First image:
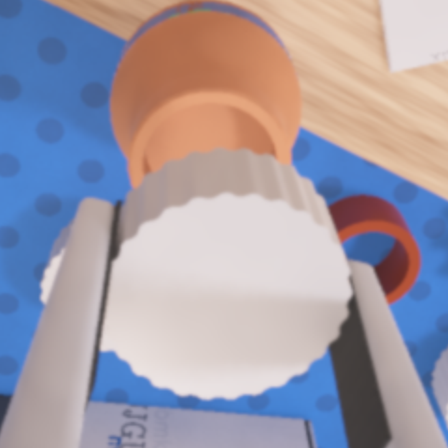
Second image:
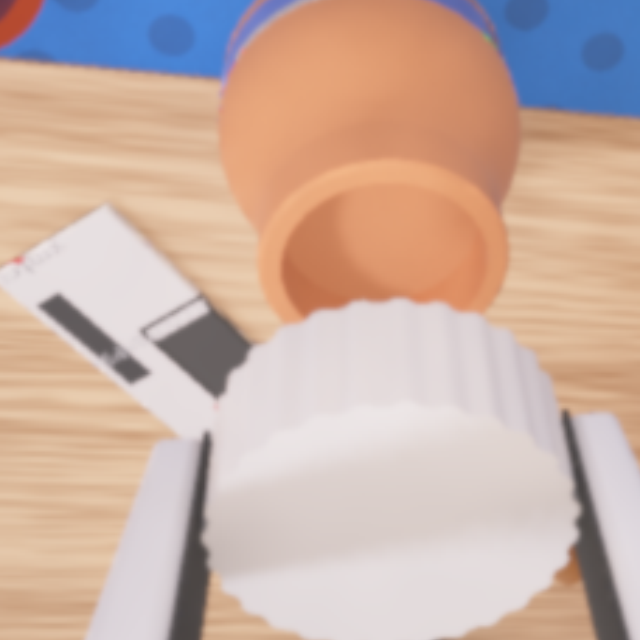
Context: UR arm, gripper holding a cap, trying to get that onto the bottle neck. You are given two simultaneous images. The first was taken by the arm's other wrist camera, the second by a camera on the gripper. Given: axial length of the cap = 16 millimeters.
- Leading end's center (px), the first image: (222, 247)
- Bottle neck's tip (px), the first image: (210, 165)
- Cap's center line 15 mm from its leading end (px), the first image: (228, 298)
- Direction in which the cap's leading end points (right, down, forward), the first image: [-0.13, -0.39, 0.91]
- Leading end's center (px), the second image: (388, 430)
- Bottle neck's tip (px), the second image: (385, 268)
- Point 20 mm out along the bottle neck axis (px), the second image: (395, 364)
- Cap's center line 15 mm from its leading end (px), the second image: (393, 529)
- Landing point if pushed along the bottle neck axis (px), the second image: (373, 264)
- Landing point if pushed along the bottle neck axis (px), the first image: (216, 170)
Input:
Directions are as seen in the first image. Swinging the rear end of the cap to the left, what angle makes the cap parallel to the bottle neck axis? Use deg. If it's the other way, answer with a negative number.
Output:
1
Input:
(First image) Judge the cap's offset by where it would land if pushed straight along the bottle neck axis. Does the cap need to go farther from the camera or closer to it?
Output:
Closer to the camera, by 1.4 mm.
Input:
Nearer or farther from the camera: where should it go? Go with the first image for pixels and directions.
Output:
nearer
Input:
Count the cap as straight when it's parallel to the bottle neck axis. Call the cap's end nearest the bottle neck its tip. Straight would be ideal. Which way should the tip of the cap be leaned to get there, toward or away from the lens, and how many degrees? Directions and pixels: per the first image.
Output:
Away from the lens, 2°
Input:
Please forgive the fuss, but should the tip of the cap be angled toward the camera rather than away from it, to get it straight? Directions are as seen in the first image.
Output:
No
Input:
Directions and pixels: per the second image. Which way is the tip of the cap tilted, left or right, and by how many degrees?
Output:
Right, 2 degrees
